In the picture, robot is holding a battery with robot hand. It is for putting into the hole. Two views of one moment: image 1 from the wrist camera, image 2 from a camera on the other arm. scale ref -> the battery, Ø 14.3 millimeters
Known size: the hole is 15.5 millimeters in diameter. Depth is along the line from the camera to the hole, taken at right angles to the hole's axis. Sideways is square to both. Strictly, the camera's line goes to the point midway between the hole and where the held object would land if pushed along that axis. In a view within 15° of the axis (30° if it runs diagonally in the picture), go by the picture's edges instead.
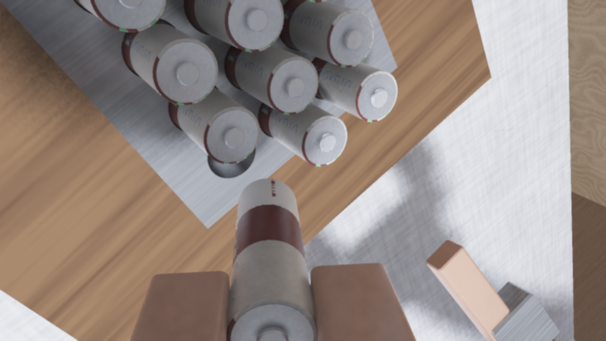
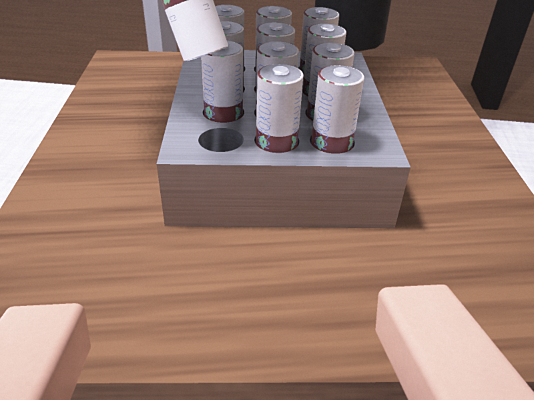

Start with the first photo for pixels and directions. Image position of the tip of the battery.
(267, 204)
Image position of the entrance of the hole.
(232, 154)
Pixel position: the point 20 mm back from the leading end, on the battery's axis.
(268, 244)
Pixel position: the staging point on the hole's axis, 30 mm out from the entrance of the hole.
(280, 197)
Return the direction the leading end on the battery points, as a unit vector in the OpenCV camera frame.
[-0.08, -0.35, 0.93]
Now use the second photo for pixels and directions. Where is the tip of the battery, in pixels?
(206, 53)
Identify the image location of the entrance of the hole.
(221, 139)
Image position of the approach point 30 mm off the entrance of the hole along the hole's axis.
(218, 55)
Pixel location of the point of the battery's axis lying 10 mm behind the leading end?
(194, 20)
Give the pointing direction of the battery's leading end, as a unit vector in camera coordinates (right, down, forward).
[0.31, 0.89, 0.34]
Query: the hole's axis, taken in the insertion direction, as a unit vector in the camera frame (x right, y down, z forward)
[-0.03, 0.78, 0.63]
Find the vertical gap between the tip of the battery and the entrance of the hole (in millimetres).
30
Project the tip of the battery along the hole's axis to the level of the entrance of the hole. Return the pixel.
(210, 137)
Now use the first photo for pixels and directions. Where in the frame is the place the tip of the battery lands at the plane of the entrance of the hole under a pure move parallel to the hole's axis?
(220, 160)
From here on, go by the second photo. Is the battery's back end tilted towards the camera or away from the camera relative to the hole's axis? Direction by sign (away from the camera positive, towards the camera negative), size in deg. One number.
+20
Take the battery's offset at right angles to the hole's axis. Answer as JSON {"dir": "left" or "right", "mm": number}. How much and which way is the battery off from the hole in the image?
{"dir": "left", "mm": 4}
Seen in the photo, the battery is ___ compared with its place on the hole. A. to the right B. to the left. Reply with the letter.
B
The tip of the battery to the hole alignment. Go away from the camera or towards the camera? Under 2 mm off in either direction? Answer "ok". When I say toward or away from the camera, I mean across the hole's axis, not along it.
ok
